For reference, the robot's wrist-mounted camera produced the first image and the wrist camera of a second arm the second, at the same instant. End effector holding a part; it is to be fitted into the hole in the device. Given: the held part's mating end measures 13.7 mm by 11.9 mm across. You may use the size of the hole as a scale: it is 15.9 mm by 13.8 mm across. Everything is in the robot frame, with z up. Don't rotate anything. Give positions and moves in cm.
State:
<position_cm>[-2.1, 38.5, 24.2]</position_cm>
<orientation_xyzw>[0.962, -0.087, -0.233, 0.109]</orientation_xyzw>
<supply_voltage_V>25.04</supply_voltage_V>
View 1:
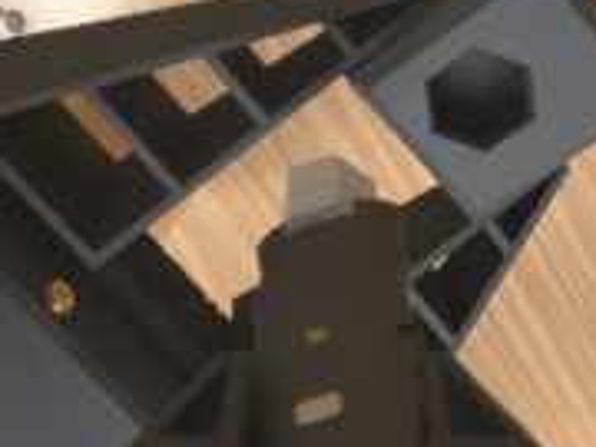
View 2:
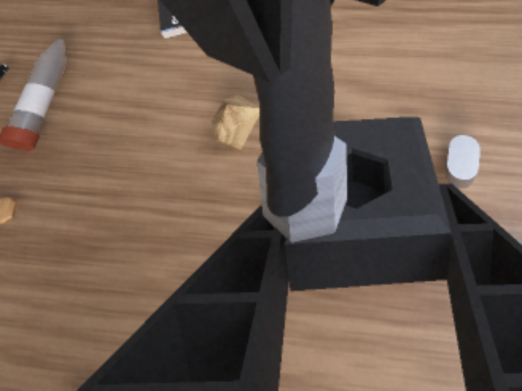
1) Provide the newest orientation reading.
[0.962, -0.087, -0.233, 0.109]
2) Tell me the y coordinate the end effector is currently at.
38.5
